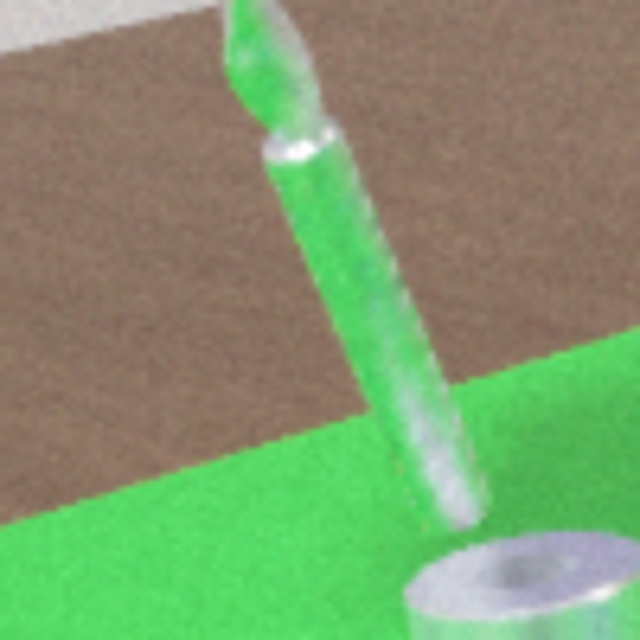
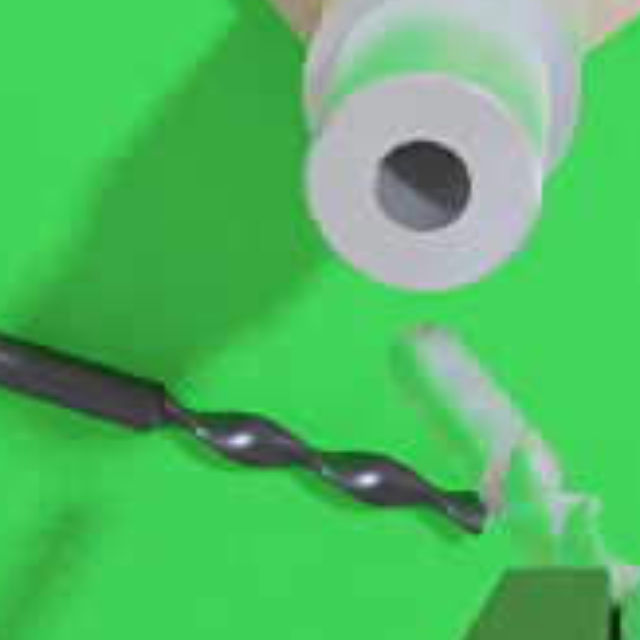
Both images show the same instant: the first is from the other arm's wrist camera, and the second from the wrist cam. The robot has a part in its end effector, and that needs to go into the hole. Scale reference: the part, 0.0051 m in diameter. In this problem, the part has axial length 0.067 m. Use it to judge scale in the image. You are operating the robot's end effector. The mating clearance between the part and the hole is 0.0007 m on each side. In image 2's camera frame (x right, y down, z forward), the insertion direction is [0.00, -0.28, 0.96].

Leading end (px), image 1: (458, 516)
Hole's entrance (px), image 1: (527, 570)
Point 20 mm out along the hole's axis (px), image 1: (480, 265)
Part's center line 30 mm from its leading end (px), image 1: (297, 132)
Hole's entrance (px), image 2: (422, 186)
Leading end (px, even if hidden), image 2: (422, 358)
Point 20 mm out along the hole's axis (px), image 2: (397, 311)
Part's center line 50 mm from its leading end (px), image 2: (616, 596)
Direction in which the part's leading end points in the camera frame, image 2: [-0.27, -0.10, 0.96]
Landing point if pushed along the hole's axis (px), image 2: (423, 352)
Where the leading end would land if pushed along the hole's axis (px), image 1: (460, 528)

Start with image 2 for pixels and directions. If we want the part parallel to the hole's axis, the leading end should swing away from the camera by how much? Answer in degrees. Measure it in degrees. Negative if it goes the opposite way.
-13

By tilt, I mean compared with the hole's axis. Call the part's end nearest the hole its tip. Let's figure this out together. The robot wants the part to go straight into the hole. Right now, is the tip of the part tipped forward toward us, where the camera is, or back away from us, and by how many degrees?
Back away from us, 13 degrees.

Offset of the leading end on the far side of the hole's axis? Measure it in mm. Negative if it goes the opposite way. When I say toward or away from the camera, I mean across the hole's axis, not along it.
11.8

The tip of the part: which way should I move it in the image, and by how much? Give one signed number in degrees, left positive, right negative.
-14°

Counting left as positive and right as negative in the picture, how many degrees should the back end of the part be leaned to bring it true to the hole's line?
14°

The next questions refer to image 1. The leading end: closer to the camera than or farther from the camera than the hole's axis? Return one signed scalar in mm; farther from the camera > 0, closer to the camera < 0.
11.3

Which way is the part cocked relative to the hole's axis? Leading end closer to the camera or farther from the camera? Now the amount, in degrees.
Farther, 15 degrees

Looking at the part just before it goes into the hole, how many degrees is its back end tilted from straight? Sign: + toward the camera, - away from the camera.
+15°

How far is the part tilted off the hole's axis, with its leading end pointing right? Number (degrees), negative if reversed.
12
